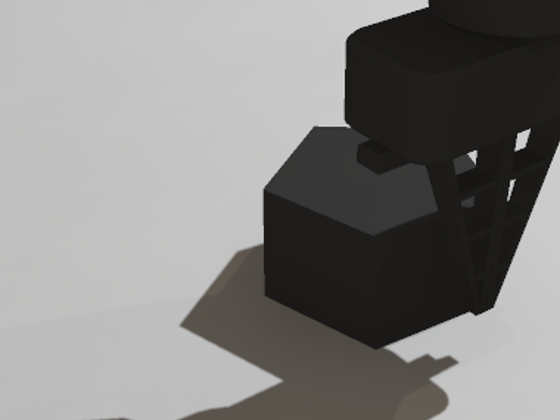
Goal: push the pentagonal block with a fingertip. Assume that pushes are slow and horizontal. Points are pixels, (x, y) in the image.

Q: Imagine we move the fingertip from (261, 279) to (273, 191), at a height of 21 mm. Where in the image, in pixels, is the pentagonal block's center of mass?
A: (378, 227)

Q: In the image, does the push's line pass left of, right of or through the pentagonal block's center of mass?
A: Left of it

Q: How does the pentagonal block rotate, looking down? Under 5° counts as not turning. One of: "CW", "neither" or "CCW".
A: CW
